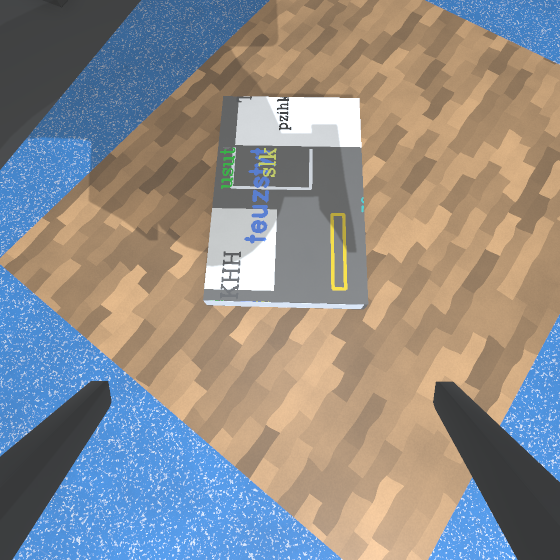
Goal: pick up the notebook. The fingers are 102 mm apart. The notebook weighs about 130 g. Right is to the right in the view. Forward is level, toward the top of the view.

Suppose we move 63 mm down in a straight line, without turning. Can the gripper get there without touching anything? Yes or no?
Yes
